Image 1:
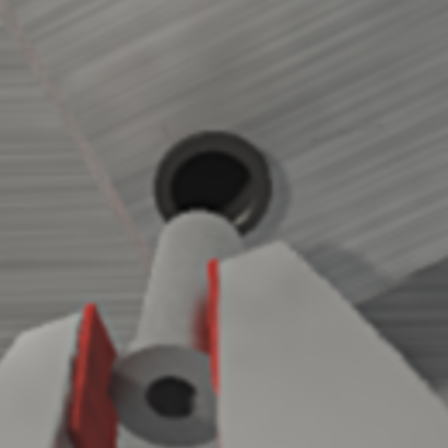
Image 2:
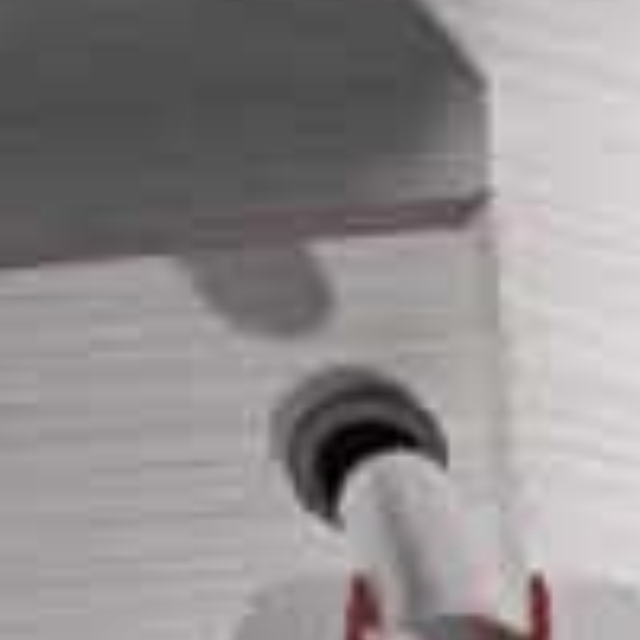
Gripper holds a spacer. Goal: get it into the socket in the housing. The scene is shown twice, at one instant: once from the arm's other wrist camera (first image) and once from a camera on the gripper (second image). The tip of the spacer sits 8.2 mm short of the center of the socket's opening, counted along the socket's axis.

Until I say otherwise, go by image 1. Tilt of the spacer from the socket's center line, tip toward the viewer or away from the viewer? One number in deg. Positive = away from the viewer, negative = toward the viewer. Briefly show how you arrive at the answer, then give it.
If it were straight, the spacer would be seen about 26° from end-on
It's seen about 33° from end-on
Its back end leans 33 - 26 = 7° away from the viewer, so its tip points toward the viewer
Answer: -7

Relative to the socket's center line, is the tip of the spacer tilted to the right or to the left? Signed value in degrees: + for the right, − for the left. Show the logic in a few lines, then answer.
Tip at (200, 247)
20 mm back along its center line: (178, 363)
If it were straight, that would be at (207, 342)
The difference has a component of 30.2 px to the left
At about 10.81 px/mm, that's 30.2 / 10.81 = 2.8 mm
Its back end leans asin(2.8 / 20) = 8° that way, so its tip points to the right
Answer: 8

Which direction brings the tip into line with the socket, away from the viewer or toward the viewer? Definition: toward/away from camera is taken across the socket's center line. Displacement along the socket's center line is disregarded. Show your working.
Image 1: tip at (200, 247), socket at (213, 191)
Image 2: tip at (397, 502), socket at (368, 467)
Let g be the gap along the axis, d the offset away from image 1's camera, and s the offset to the right in image 1
s ≈ -1.8 mm
In image 1 it looks 5.8 mm out along the axis: 0.4 g + 0.92 d + 0.01 s = 5.8
In image 2 it looks 2.6 mm out along the axis: 0.54 g - 0.82 d - 0.19 s = 2.6
Solving: g = 8.3 mm, d = 2.7 mm
Answer: toward
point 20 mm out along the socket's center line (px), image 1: (220, 274)
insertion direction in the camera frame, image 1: [-0.01, -0.42, 0.91]
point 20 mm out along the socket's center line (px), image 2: (360, 616)
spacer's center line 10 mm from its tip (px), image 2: (417, 570)
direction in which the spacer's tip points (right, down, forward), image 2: [-0.17, -0.57, 0.81]
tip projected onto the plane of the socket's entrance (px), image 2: (399, 445)
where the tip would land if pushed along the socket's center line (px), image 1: (198, 215)
